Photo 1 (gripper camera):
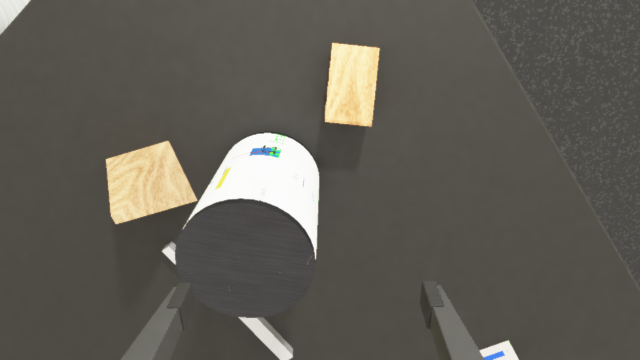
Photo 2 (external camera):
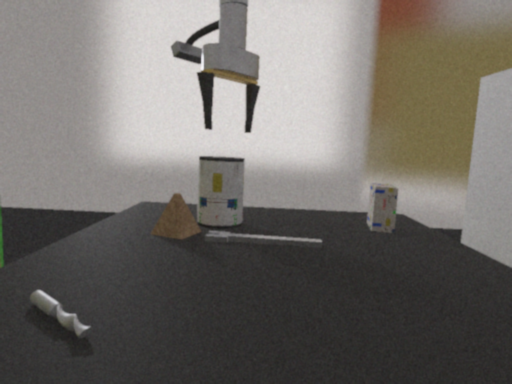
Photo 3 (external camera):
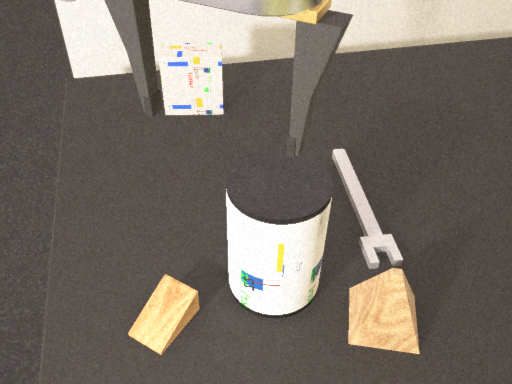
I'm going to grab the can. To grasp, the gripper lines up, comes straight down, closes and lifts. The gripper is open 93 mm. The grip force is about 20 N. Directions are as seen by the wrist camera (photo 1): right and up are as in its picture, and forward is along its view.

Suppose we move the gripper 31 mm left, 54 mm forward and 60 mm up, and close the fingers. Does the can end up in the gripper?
No
